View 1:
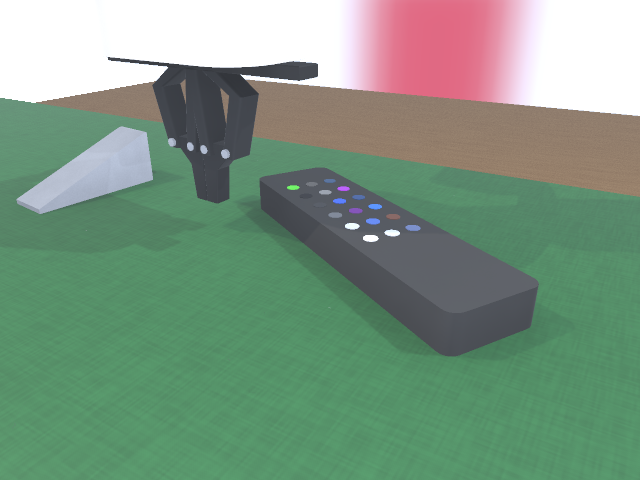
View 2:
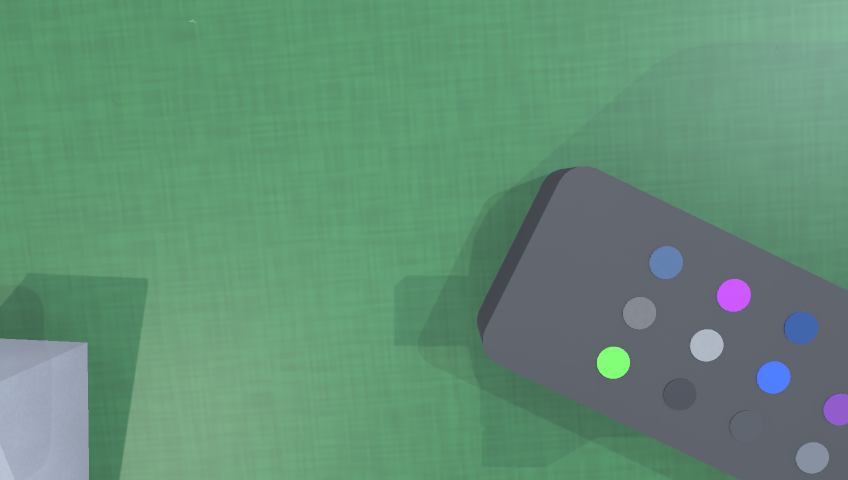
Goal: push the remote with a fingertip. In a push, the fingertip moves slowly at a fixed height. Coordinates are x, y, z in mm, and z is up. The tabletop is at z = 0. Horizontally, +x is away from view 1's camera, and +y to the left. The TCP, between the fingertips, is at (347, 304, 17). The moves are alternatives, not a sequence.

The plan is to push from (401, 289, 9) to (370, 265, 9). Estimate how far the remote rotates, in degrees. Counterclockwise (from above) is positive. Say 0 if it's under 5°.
0

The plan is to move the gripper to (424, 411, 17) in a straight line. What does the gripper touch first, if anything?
The solid steel wedge

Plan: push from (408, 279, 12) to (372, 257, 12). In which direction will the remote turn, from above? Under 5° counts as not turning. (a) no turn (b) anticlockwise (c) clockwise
a
